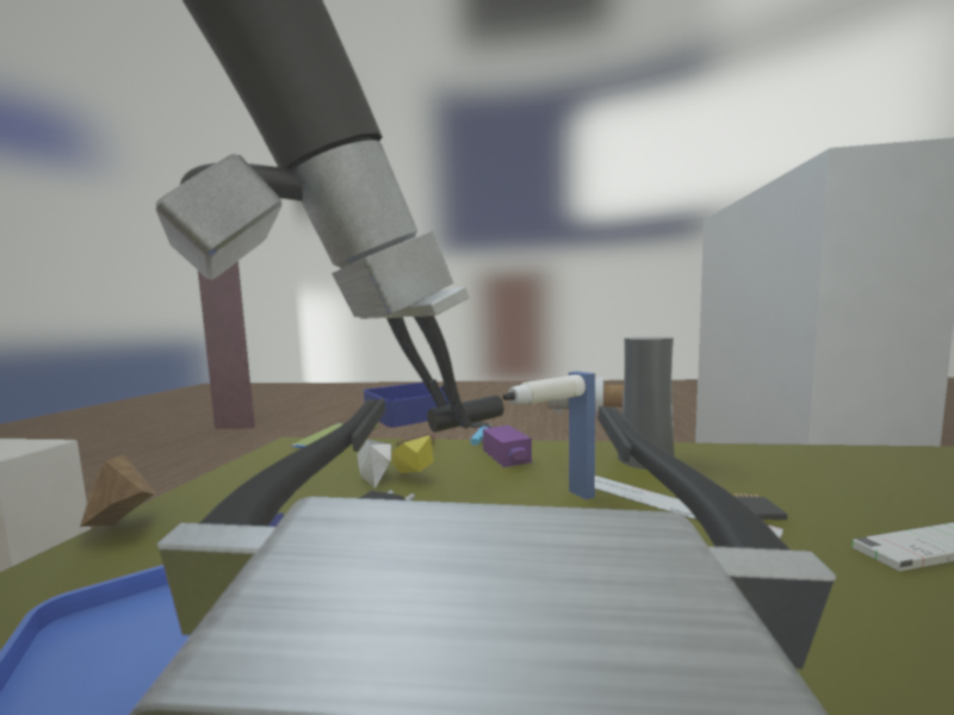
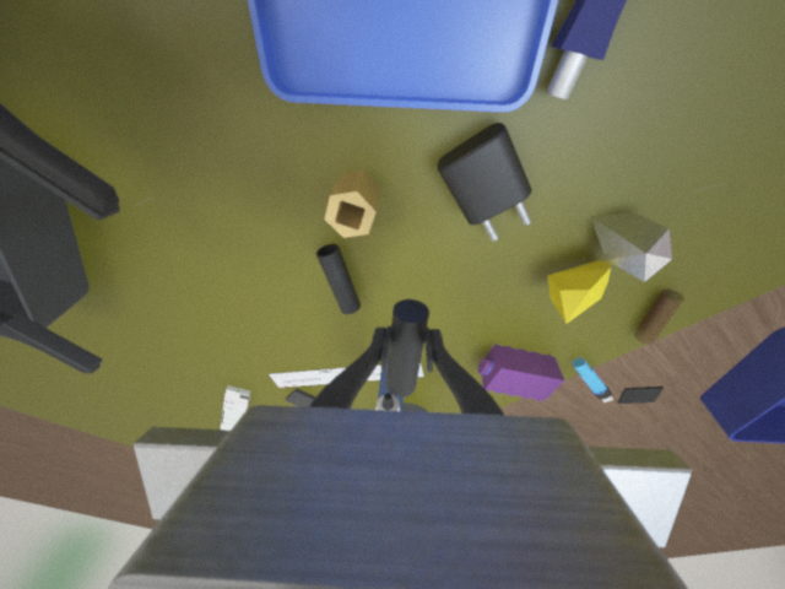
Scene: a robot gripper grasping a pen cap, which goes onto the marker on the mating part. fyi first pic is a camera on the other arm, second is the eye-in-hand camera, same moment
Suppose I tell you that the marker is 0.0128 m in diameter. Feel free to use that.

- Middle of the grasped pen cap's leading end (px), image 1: (498, 405)

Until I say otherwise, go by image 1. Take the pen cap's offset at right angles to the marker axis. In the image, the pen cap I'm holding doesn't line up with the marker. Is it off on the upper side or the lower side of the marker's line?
lower

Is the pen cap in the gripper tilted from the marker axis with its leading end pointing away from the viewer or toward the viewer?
Toward

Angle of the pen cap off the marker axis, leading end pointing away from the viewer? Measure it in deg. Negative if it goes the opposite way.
-3

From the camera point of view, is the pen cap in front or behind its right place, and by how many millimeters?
Behind, 8 mm

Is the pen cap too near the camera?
No
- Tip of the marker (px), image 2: (388, 396)
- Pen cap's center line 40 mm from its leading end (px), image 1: (445, 417)
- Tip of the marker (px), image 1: (504, 397)
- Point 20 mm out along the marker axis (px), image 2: (388, 371)
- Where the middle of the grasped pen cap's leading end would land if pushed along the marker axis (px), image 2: (401, 385)
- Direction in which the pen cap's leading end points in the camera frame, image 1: [0.86, -0.14, 0.49]
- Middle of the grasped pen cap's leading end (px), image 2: (401, 384)
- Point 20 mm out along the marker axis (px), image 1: (479, 401)
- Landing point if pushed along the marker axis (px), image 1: (498, 405)
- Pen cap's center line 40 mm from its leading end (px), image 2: (409, 326)
